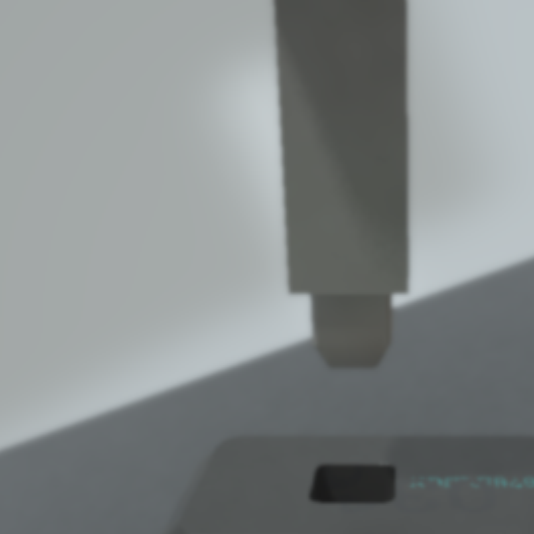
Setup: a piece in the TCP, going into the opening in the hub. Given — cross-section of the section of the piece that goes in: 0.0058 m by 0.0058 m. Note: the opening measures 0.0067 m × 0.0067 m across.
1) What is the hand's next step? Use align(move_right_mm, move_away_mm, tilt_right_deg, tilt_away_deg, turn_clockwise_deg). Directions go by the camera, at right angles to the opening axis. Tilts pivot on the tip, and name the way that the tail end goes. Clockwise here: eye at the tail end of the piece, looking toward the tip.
align(-0.3, 0.2, 0, 0, 0)
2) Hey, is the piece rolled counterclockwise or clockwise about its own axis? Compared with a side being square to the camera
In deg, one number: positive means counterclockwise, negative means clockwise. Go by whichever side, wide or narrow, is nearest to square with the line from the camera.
-4.4
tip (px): [354, 359]
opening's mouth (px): [353, 482]
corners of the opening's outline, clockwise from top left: [317, 463], [396, 463], [394, 502], [307, 502]
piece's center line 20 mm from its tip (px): [346, 91]
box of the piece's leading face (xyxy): [327, 351, 379, 368]
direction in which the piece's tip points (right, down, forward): [0.02, 0.96, 0.29]
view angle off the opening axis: 62.3°
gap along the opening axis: 0.0105 m
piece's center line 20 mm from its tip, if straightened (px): [346, 91]
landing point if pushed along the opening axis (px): [357, 483]
